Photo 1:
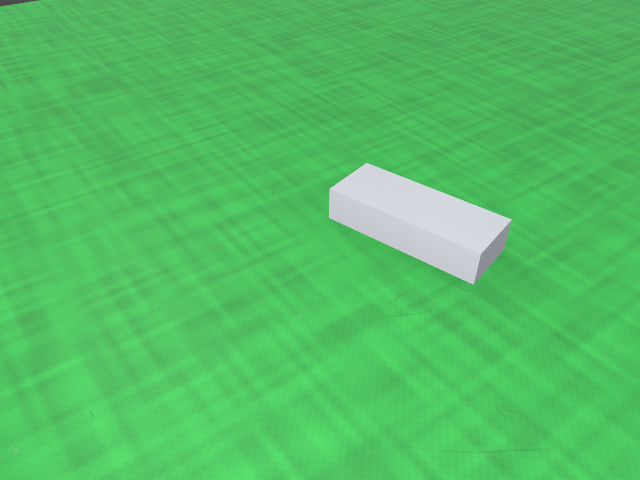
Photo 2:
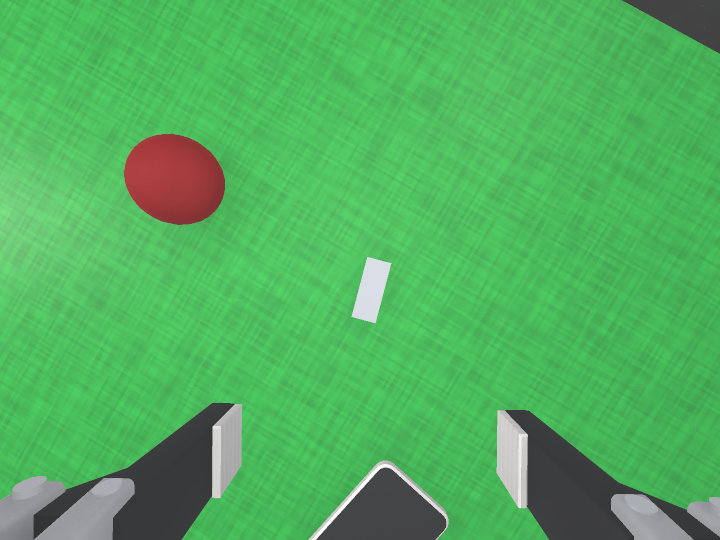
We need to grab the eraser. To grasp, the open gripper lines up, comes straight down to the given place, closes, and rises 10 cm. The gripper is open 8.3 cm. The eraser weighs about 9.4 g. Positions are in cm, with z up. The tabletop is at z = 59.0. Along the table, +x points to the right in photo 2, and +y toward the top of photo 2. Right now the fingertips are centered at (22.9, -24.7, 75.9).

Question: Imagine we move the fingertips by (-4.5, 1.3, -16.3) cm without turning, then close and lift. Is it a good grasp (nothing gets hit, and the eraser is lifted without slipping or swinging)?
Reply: No.

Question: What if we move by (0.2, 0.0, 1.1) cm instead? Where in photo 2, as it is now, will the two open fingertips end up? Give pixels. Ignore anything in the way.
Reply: (232, 453) and (516, 461)

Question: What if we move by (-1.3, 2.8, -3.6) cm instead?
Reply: (247, 328) and (434, 331)

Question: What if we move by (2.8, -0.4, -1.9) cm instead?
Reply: (333, 420) and (550, 425)

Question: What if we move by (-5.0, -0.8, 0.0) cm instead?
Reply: (95, 455) and (341, 463)

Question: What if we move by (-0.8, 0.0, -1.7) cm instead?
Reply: (239, 411) and (457, 416)

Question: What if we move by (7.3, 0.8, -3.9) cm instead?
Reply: (439, 372) and (630, 376)

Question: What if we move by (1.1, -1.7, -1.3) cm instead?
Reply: (286, 462) and (514, 469)

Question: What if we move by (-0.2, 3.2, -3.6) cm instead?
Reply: (270, 319) and (458, 321)
